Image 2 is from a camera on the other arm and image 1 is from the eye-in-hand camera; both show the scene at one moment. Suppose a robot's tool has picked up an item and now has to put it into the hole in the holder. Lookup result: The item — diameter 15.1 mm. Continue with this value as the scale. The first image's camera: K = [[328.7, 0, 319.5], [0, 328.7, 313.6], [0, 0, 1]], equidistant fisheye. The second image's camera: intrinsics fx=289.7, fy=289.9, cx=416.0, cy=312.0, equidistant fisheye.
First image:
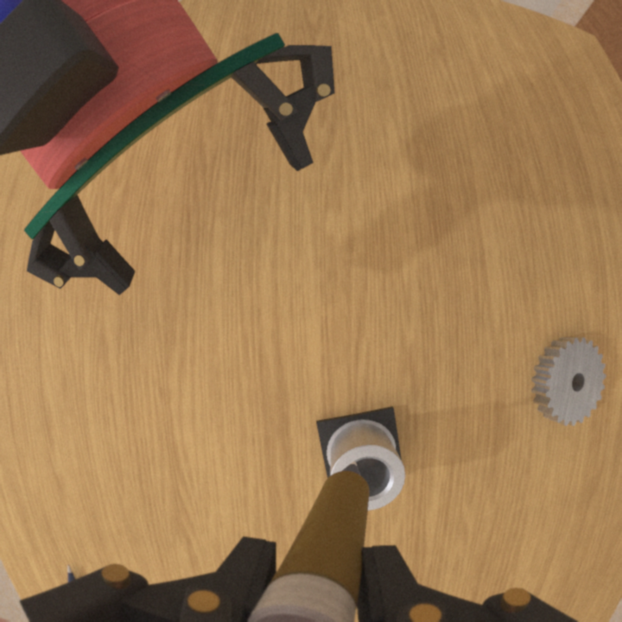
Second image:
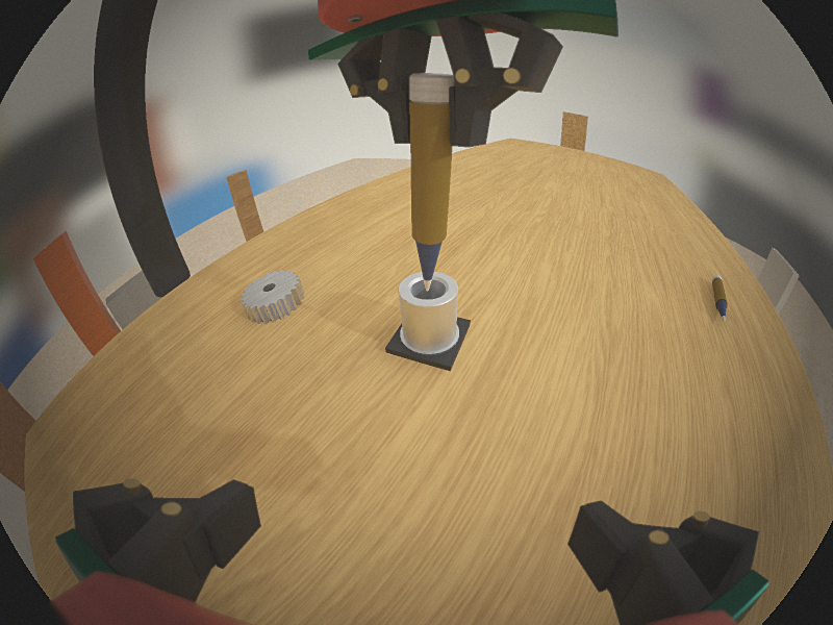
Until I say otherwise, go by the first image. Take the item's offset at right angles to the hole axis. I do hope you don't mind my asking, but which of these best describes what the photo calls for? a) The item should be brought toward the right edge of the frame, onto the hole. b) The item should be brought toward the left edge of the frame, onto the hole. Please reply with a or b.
a
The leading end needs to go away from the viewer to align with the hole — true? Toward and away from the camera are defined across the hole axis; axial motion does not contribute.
Yes
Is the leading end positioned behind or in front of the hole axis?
In front
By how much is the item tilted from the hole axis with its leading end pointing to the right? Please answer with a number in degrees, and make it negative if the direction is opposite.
6
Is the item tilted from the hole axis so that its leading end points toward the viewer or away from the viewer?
Away
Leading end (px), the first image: (353, 463)
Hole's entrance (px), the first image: (368, 479)
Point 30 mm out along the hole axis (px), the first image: (376, 512)
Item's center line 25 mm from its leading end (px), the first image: (348, 482)
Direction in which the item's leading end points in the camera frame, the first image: [0.17, 0.17, 0.97]
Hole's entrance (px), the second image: (428, 287)
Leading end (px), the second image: (427, 290)
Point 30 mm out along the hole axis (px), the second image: (426, 239)
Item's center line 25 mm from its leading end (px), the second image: (428, 251)
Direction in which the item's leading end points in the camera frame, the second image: [0.00, 0.64, 0.77]
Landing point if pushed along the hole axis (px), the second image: (427, 302)
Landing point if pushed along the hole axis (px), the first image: (352, 456)
